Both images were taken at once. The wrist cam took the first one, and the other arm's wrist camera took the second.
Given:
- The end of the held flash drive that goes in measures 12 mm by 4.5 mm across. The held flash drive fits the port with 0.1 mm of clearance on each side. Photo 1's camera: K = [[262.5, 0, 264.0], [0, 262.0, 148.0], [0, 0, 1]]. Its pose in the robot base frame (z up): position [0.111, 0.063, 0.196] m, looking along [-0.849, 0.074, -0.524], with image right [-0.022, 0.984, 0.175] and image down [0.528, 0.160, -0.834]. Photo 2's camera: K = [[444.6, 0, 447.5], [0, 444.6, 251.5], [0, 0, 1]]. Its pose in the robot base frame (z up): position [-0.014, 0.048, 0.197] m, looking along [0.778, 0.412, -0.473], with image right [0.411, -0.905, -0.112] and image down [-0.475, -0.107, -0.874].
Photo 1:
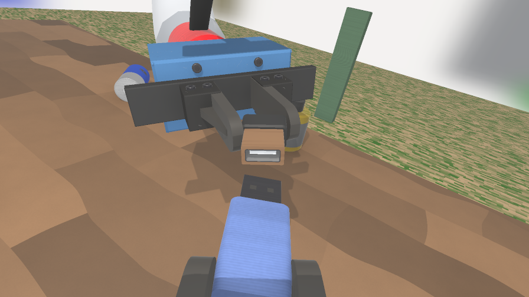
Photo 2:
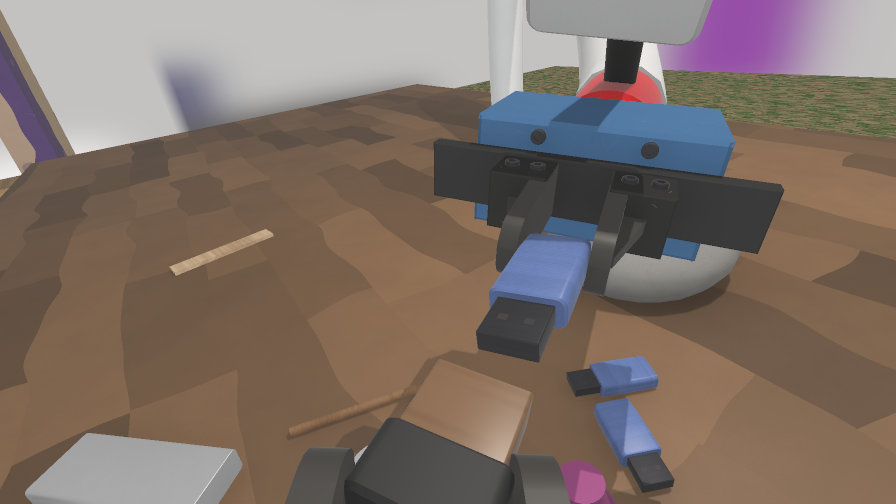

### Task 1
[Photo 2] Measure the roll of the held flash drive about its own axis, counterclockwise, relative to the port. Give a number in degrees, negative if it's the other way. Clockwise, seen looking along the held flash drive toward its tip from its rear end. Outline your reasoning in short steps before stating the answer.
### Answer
Across its tip, its midline runs from (476, 340) to (538, 354)
Matched to the port, that would run from (476, 336) to (538, 358)
So it's rolled about 10° clockwise
Final answer: -10
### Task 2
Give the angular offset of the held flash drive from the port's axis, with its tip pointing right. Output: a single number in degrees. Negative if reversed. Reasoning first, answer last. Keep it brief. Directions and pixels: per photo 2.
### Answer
Tip at (506, 347)
30 mm back along its center line: (549, 265)
If it were straight, that would be at (545, 266)
The difference has a component of 2.7 px right
At about 4.37 px/mm, that's 2.7 / 4.37 = 0.6 mm
Its rear end leans asin(0.6 / 30) = 1° that way, so its tip points left
Final answer: -1
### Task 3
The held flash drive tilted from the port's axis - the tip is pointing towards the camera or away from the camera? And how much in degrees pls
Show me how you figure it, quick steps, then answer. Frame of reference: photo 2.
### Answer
Tip at (506, 347)
30 mm back along its center line: (549, 265)
If it were straight, that would be at (545, 266)
The difference has a component of 2.8 px towards the camera
At about 3.59 px/mm, that's 2.8 / 3.59 = 0.8 mm
Its rear end leans asin(0.8 / 30) = 2° that way, so its tip points away from the camera
Final answer: 2 degrees away
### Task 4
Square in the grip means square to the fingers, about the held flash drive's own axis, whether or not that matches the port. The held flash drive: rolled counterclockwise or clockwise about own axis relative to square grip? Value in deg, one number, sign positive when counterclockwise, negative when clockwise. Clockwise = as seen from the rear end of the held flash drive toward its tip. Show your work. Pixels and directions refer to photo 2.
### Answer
Across its tip, its midline runs from (476, 340) to (538, 354)
Square in the fingers, that would run from (476, 337) to (538, 357)
So it's rolled about 8° clockwise
Final answer: -8
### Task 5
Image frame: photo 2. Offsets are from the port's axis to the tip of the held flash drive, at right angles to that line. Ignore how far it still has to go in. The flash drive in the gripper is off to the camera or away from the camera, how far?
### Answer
Away from the camera, 1.6 mm.
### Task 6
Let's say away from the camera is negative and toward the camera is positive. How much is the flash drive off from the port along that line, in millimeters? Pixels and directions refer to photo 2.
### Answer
-1.6 mm
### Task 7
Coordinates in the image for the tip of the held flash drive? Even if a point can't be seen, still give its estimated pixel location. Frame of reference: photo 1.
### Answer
(261, 182)
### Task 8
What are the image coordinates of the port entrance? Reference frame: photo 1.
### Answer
(262, 155)
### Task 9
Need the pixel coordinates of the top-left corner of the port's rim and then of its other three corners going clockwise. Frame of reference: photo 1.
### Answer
(245, 149), (279, 150), (279, 161), (246, 160)
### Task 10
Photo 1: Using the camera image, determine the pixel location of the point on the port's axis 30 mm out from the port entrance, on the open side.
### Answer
(259, 219)
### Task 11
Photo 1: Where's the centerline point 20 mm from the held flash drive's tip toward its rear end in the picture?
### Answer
(257, 231)
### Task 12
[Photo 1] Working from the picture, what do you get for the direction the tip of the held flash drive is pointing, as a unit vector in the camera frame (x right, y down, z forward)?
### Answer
[0.05, -0.52, 0.85]
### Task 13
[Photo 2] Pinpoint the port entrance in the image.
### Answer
(482, 392)
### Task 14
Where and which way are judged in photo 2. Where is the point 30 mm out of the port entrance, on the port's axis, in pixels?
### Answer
(532, 290)
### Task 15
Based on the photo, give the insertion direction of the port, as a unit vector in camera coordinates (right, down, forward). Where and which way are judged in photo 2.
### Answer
[-0.41, 0.47, -0.78]
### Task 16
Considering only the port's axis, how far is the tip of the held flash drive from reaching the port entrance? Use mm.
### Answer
13.1 mm
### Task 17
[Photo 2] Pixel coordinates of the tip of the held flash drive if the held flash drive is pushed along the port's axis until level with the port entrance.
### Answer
(481, 399)
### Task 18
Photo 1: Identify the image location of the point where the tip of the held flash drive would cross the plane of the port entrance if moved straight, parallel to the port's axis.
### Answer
(262, 159)
